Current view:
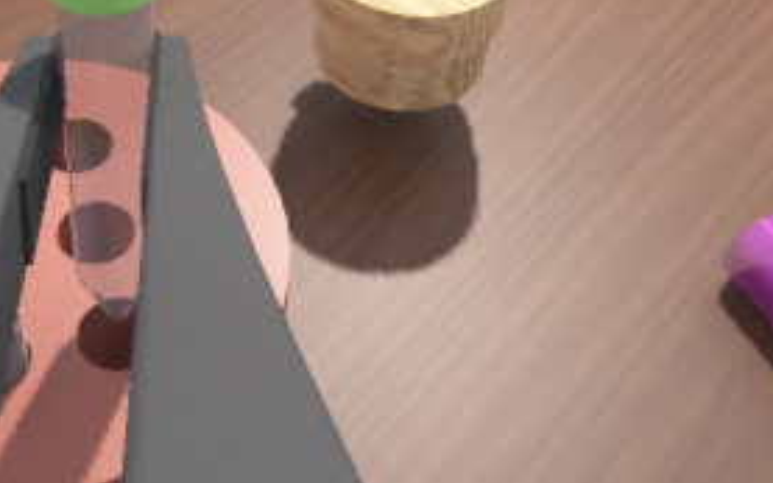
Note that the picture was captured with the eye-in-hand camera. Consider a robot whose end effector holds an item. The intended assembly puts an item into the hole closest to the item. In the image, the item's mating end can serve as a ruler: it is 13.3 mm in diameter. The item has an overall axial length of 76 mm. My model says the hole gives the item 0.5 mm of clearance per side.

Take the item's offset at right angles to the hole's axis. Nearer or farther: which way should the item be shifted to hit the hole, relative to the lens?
Nearer
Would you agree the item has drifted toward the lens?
No
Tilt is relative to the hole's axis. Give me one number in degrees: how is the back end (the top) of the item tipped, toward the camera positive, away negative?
-5°
